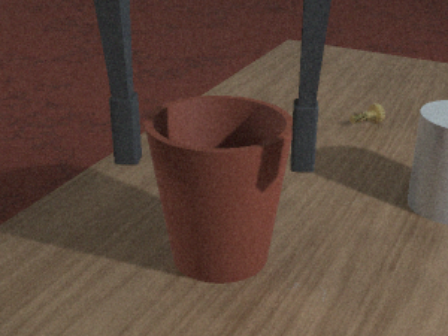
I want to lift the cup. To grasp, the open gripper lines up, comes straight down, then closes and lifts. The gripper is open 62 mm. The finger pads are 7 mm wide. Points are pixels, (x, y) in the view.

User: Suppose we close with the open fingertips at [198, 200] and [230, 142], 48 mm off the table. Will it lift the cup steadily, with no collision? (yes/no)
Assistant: no
